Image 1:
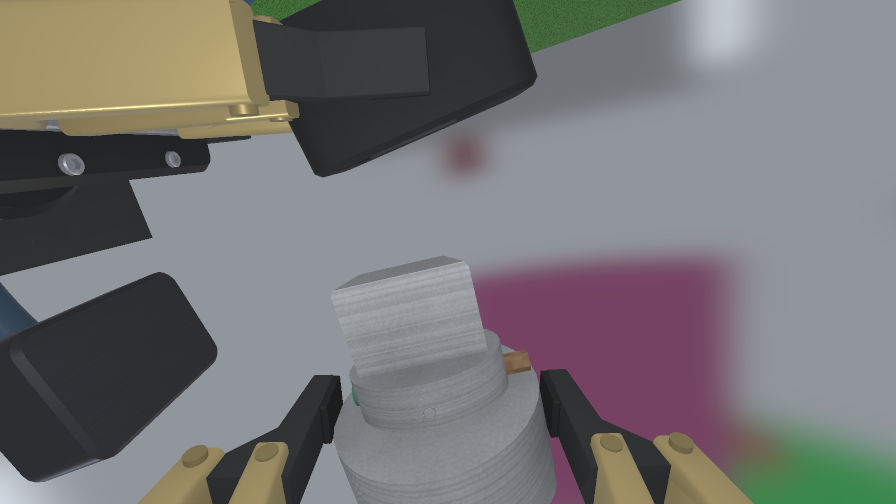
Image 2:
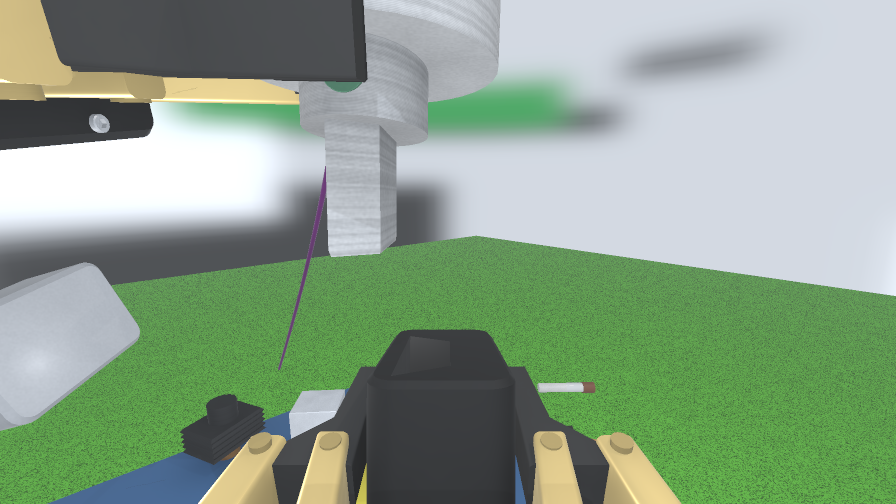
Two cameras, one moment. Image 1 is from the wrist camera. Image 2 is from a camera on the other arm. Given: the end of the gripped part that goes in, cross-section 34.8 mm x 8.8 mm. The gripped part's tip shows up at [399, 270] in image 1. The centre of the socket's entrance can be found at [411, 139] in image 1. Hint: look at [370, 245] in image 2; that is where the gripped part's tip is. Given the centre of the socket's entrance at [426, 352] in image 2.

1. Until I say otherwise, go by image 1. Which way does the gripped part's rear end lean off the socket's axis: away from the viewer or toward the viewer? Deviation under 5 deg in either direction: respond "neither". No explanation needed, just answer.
neither
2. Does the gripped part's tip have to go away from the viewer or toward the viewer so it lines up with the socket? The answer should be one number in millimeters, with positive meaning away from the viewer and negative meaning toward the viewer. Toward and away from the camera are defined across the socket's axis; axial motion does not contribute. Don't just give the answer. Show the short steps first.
Image 1: tip at [399, 270], socket at [411, 139]
Image 2: tip at [370, 245], socket at [426, 352]
Let g be the gap along the axis, d the offset away from image 1's camera, and s the offset to the right in image 1
s ≈ -16.7 mm
In image 1 it looks 27.9 mm out along the axis: 1.0 g + 0.04 d = 27.9
In image 2 it looks -12.9 mm across the axis (right is positive): 0.98 d + 0.2 s = -12.9
Solving: g = 28.3 mm, d = -9.8 mm
Answer: 9.8
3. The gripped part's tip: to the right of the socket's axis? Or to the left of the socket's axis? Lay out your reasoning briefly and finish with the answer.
Tip at [399, 270], socket at [411, 139]
Gap along the axis ≈ 28.4 mm
Pushed straight in, it lands at [348, 164]
Its miss has a component of 67.2 px to the left
Scale that way ≈ 4.03 px/mm
Offset = 67.2 / 4.03 = 16.7 mm
Answer: left
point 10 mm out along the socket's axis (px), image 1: [426, 175]
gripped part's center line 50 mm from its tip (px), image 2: [367, 14]
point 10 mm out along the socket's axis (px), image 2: [426, 315]
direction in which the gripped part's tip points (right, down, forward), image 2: [-0.02, 0.99, 0.15]
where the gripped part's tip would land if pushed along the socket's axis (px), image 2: [370, 368]
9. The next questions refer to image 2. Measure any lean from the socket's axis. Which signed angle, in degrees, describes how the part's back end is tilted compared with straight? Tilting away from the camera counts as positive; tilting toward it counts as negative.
-10°
